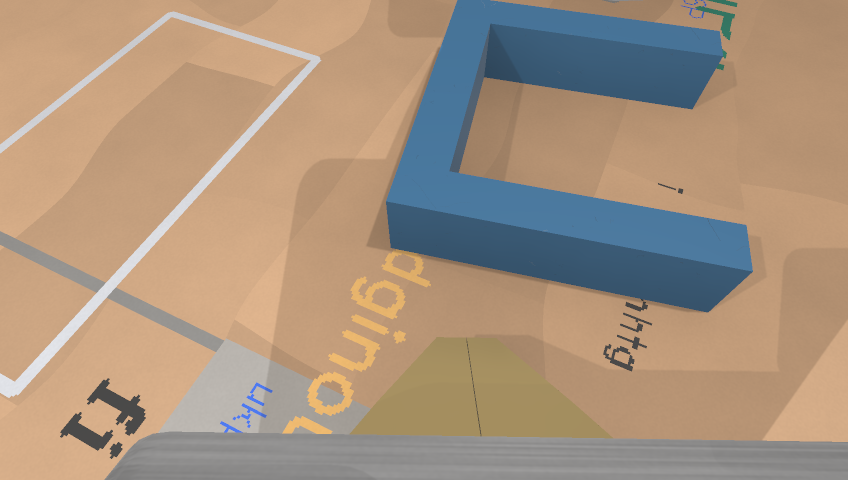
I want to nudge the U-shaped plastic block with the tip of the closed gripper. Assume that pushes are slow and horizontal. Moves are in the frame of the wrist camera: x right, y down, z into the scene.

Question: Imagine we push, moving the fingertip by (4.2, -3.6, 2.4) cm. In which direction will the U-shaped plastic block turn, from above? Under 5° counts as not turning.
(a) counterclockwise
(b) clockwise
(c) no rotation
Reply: a

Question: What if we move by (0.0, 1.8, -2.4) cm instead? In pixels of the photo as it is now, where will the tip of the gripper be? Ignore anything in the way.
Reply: (474, 467)

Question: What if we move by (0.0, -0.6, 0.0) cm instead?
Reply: (465, 336)
